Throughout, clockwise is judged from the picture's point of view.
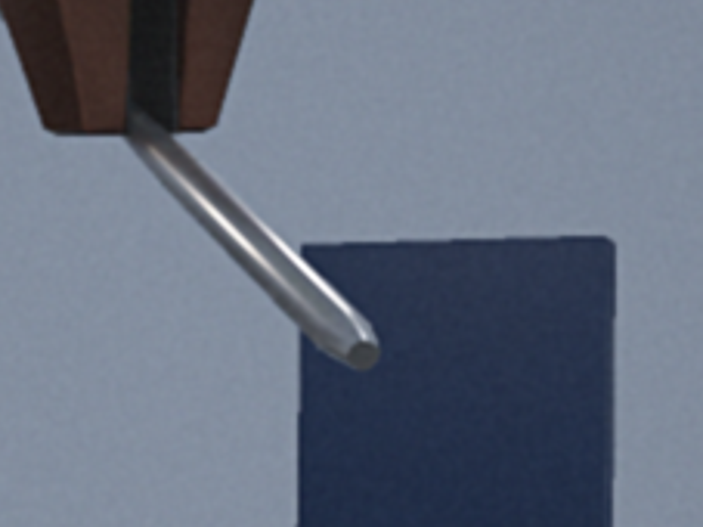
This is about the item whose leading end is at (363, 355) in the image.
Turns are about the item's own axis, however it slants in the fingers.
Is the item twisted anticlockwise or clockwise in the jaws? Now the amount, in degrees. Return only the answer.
Clockwise, 31 deg
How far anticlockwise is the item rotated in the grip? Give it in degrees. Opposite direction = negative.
-31
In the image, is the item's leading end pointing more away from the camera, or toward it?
Toward
